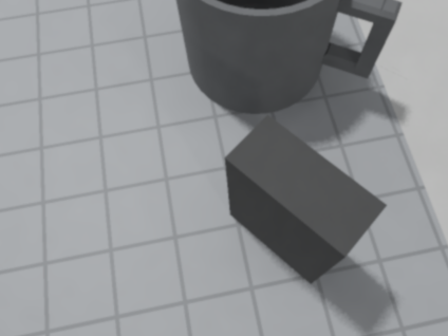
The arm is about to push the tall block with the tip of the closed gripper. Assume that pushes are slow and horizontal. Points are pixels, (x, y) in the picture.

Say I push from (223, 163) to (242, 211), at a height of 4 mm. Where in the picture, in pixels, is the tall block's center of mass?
(292, 210)

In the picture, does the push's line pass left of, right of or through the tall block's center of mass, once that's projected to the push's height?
Left of it

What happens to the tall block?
It slides, and turns counterclockwise by about 15° (seen from above).
